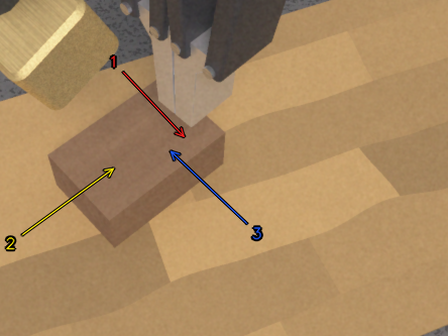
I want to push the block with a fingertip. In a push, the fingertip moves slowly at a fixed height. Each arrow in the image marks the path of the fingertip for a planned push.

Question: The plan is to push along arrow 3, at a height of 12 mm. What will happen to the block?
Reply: It slides, and turns counterclockwise by about 25° (seen from above).
